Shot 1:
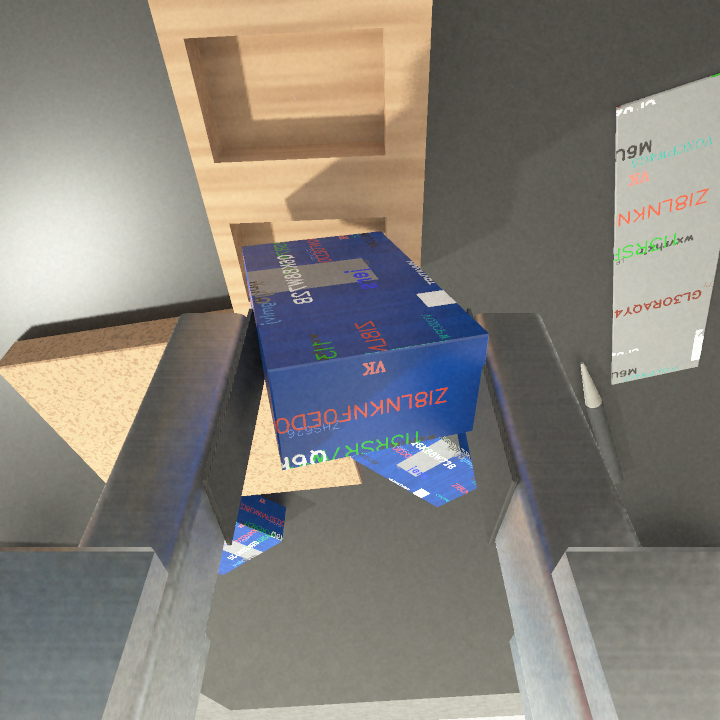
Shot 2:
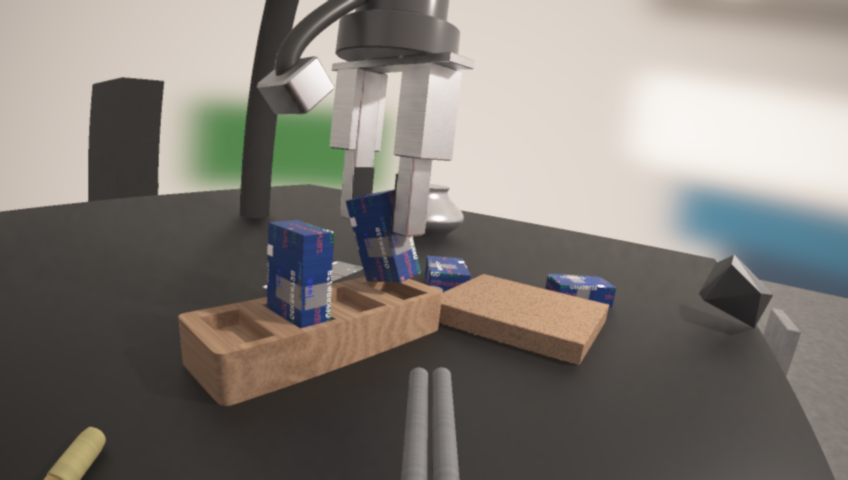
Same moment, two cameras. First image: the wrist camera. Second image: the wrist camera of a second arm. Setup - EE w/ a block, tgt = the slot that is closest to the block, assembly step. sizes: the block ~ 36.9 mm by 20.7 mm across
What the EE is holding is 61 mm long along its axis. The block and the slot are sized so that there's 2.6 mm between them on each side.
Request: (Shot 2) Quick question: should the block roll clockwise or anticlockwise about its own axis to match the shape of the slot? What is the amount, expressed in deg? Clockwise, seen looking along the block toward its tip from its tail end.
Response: 3 degrees anticlockwise
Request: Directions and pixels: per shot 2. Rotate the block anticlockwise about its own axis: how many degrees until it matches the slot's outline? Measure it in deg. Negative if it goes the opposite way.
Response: 3
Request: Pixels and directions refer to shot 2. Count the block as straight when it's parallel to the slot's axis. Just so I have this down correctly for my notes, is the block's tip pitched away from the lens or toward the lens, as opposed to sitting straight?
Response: Toward
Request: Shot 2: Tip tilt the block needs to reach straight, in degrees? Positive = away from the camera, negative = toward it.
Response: +3°
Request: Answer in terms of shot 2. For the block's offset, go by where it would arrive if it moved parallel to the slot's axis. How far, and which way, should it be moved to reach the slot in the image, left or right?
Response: 1.6 mm right
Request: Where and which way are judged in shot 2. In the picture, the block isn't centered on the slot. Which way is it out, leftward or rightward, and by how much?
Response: Leftward, 1.6 mm
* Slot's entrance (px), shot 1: x=312, y=262
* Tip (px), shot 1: x=315, y=275
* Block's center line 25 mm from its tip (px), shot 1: x=336, y=314
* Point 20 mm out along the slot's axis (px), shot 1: x=307, y=304
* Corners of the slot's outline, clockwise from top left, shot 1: x=229, y=223, x=386, y=217, x=386, y=296, x=248, y=302
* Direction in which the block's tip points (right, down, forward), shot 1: [-0.26, -0.50, 0.83]
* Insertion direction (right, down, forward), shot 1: [0.00, -0.68, 0.73]
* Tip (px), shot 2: x=393, y=277
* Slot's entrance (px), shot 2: x=394, y=288
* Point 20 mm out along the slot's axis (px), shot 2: x=396, y=261
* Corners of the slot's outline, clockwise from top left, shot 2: x=361, y=283, x=386, y=277, x=428, y=292, x=403, y=300
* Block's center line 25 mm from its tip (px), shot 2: x=384, y=244
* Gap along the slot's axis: 7.8 mm
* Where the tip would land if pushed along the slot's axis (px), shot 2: x=392, y=287
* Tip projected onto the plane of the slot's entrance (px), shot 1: x=317, y=260
